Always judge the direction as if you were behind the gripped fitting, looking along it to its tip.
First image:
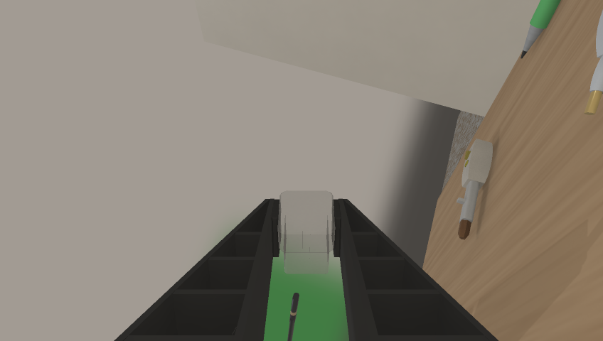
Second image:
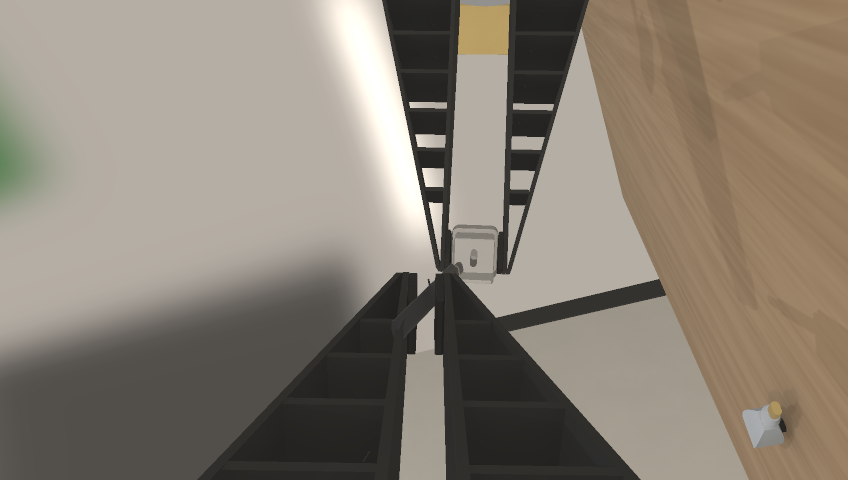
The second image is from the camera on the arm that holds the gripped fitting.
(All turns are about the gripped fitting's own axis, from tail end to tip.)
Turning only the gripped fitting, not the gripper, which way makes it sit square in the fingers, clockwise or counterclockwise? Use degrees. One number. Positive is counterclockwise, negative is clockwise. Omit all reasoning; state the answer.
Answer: -13
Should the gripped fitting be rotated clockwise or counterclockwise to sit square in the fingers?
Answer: clockwise
